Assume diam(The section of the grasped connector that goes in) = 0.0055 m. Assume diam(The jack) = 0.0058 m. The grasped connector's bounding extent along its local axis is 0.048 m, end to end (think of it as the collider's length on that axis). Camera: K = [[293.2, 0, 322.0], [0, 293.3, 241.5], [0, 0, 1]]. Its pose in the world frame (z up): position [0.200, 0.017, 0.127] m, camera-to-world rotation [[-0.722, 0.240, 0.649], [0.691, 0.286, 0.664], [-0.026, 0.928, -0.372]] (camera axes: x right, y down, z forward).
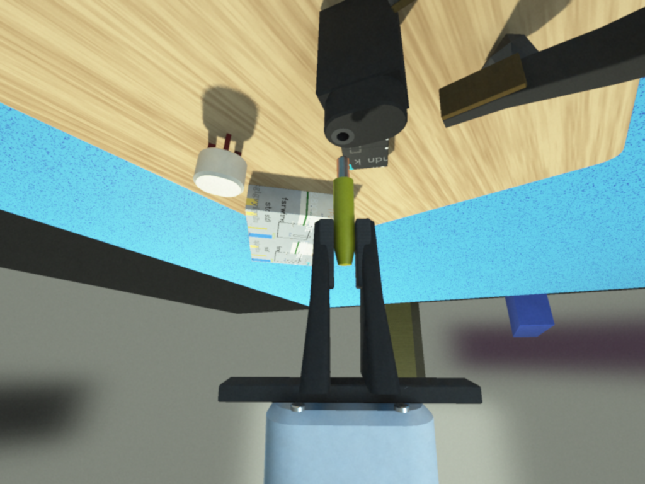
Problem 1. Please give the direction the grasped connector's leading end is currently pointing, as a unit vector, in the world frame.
[-0.09, -0.14, -0.99]
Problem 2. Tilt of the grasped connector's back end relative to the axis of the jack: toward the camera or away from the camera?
Away
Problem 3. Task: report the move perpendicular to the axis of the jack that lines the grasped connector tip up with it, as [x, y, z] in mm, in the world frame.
[-0.1, -0.1, 0.0]
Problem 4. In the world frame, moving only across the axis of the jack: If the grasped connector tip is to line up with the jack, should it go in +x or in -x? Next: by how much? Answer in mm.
-x, 0.1 mm
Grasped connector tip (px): [342, 158]
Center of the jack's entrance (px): [342, 136]
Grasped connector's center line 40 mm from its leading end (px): [344, 246]
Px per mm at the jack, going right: 2.2
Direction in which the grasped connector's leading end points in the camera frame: [0.00, -0.98, 0.22]
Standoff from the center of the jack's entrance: 11.9 mm
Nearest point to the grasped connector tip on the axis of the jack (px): [342, 157]
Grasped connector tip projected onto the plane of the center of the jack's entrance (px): [342, 136]
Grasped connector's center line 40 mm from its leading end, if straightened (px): [342, 241]
